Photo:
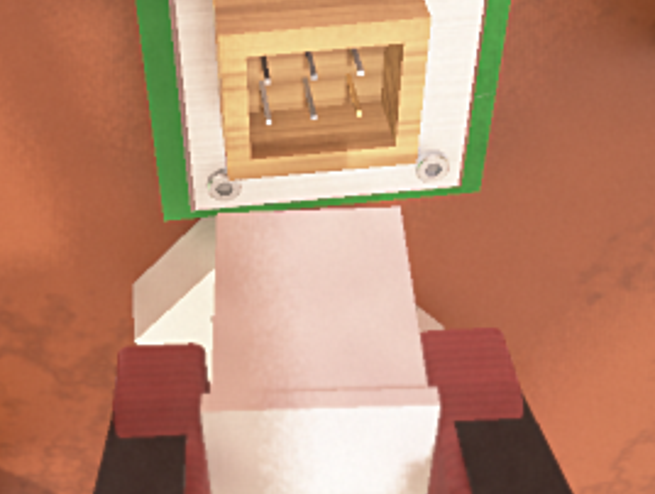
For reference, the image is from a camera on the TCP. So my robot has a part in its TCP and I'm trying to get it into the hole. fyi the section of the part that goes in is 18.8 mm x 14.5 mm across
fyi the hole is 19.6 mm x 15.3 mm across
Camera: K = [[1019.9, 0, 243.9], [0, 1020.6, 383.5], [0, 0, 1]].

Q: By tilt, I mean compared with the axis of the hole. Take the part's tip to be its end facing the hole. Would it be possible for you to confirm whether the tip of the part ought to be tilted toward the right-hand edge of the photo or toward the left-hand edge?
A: It ought to be tilted toward the left-hand edge.

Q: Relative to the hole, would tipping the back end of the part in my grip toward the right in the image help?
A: Yes

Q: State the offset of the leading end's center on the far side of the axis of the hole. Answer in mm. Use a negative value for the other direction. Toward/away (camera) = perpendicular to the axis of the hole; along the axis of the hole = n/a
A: -1.7

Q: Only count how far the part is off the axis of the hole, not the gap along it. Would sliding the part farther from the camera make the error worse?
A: No

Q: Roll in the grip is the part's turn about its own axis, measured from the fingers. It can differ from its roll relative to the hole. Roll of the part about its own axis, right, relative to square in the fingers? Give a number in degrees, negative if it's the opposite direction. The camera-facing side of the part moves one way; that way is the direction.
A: 0
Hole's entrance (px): [324, 103]
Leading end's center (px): [308, 261]
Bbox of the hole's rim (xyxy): [245, 43, 404, 159]
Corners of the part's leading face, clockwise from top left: [217, 211], [399, 205], [391, 306], [225, 311]
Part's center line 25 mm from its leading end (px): [318, 442]
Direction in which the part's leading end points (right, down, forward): [0.01, -0.75, 0.67]
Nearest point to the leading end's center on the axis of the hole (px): [363, 259]
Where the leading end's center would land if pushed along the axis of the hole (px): [276, 104]
